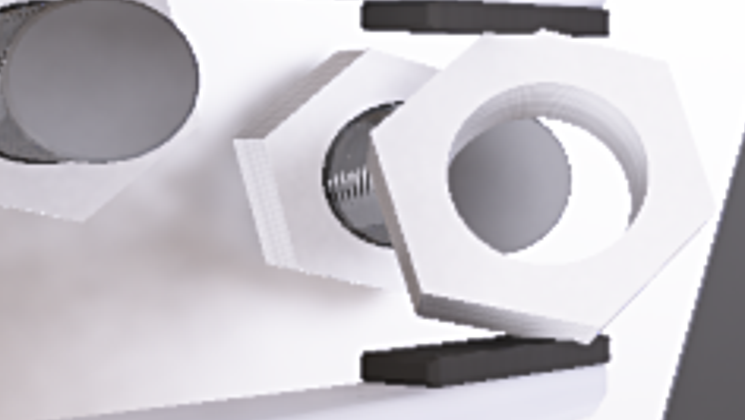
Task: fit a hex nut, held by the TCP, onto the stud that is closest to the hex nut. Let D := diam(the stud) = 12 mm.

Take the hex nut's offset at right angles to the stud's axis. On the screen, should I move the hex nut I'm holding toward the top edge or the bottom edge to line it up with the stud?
top
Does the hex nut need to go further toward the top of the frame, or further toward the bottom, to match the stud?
Further toward the top
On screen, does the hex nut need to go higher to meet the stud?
Yes
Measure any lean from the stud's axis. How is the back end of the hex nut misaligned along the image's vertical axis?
Tilted up
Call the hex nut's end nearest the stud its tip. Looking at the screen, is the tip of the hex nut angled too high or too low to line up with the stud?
Too low
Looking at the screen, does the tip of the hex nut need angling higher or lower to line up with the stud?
Higher
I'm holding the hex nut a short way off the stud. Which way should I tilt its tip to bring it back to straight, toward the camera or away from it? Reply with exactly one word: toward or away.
toward
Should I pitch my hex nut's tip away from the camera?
No.
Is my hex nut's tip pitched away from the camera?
Yes.
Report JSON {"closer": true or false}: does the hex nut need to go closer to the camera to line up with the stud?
{"closer": false}
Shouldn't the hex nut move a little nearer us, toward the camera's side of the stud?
No
